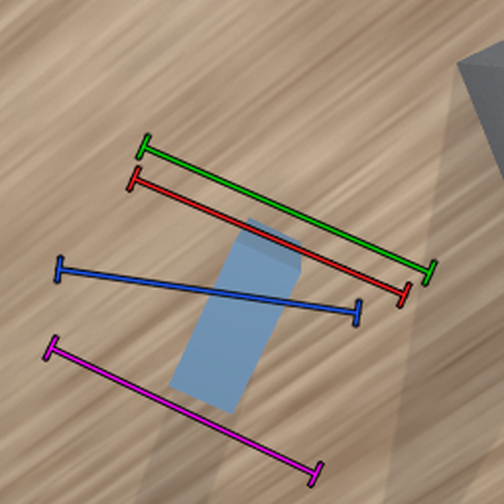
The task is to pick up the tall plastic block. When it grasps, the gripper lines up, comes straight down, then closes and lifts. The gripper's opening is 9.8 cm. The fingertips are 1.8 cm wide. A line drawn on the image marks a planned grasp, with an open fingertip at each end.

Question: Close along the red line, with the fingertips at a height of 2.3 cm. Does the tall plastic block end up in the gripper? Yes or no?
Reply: Yes
